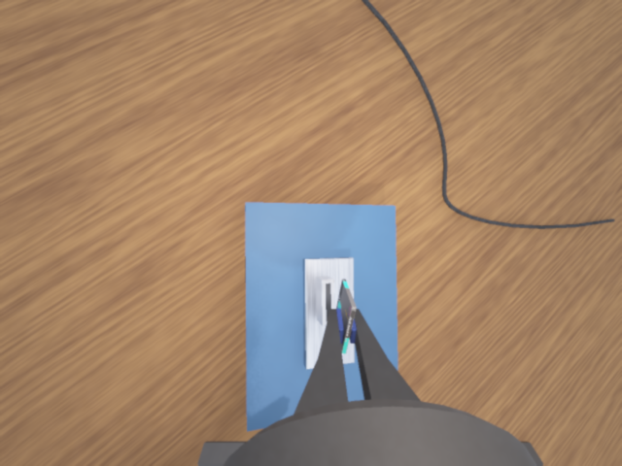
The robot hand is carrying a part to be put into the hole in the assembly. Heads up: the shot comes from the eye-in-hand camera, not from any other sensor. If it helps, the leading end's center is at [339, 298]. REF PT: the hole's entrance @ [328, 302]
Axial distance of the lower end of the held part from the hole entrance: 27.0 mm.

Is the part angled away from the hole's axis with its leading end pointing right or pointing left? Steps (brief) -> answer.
Leading end at [339, 298]
30 mm back along its center line: [348, 328]
If it were straight, that would be at [363, 312]
The difference has a component of 13.7 px left
At about 2.03 px/mm, that's 13.7 / 2.03 = 6.7 mm
Its back end leans asin(6.7 / 30) = 13° that way, so its leading end points right
Answer: right
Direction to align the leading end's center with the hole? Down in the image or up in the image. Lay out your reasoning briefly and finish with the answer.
Leading end at [339, 298], hole at [328, 302]
Gap along the axis ≈ 27.0 mm
Pushed straight in, it lands at [325, 288]
Its miss has a component of 13.6 px up in the image
Scale that way ≈ 1.49 px/mm
Offset = 13.6 / 1.49 = 9.1 mm
Answer: down
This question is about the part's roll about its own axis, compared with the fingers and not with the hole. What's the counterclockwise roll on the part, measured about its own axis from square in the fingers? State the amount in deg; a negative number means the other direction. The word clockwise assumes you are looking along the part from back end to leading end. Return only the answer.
-9
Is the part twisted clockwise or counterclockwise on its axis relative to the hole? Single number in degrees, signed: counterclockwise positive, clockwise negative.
-8
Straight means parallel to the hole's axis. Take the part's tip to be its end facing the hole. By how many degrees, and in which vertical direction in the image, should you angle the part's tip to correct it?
14° down
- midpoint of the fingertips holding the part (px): [343, 314]
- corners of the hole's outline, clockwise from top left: [325, 283], [331, 283], [331, 321], [325, 321]
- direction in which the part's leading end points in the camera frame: [-0.02, -0.22, 0.98]
